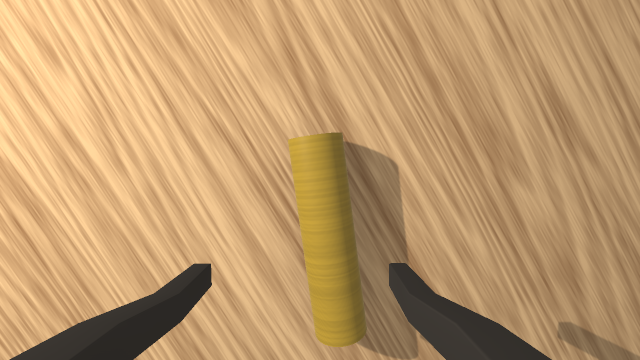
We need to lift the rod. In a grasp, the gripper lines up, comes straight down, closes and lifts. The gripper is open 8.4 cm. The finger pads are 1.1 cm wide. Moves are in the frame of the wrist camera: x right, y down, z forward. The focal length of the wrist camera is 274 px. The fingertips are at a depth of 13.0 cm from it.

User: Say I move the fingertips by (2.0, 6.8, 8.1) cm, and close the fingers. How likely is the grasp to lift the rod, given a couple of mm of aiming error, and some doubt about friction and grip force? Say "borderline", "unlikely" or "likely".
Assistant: borderline

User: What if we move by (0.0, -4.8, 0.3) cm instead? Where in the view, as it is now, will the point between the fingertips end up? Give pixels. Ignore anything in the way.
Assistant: (300, 172)

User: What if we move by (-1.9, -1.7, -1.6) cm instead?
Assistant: (252, 246)
